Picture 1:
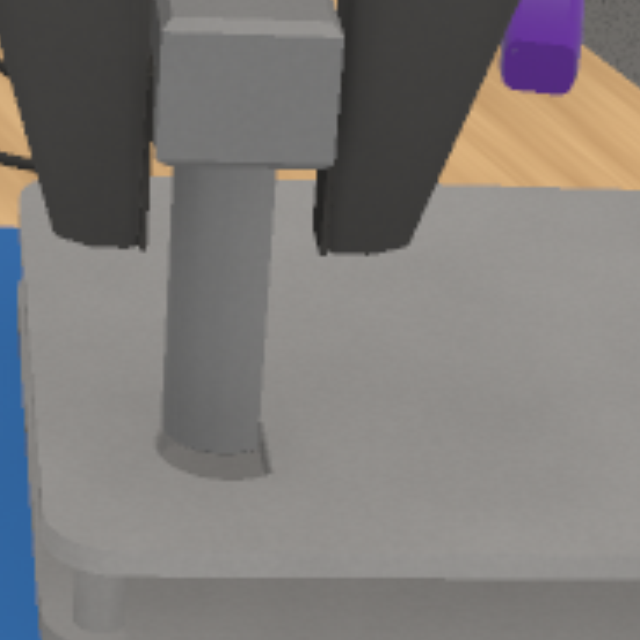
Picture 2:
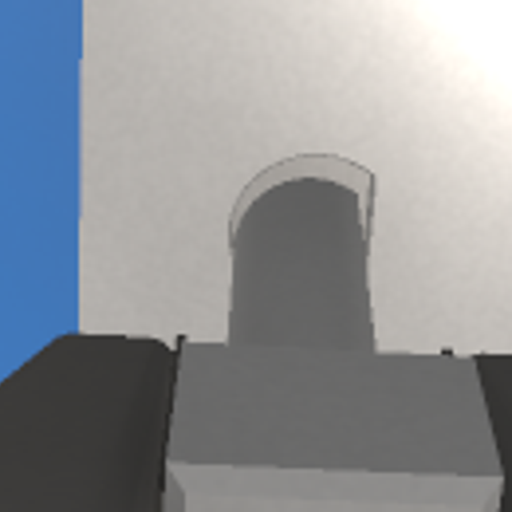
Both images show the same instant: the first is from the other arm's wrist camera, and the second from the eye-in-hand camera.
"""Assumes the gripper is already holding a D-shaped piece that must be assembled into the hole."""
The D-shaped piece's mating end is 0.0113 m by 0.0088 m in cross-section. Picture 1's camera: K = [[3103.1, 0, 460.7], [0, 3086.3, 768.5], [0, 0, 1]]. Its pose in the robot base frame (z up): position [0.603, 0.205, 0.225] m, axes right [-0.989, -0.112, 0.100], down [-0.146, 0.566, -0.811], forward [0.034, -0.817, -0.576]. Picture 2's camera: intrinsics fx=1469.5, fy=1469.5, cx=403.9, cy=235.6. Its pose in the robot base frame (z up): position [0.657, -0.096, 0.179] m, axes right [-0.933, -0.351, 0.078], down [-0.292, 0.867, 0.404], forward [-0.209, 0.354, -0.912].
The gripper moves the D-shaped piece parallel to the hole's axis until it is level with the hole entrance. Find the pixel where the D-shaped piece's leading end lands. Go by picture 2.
[309, 235]
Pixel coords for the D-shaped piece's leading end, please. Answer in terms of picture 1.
[219, 426]
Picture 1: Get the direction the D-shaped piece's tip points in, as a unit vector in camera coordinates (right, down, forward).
[-0.10, 0.81, 0.58]
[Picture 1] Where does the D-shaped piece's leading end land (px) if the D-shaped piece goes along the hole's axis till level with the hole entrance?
[218, 445]
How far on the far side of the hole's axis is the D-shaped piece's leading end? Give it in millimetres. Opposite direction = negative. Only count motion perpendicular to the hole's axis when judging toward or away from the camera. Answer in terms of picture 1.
0.0
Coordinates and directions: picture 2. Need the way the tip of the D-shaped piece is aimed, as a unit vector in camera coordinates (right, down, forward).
[-0.07, -0.40, 0.91]
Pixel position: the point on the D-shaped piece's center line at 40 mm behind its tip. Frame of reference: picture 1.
[243, 32]
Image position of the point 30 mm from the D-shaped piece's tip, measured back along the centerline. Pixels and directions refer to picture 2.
[318, 462]
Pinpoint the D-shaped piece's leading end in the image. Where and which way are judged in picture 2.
[309, 246]
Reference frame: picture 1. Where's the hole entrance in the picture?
[223, 445]
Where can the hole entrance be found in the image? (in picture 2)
[315, 235]
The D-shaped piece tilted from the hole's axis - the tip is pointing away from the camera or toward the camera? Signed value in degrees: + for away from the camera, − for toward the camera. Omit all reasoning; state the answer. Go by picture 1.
0
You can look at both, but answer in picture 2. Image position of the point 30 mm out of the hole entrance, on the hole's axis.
[327, 444]
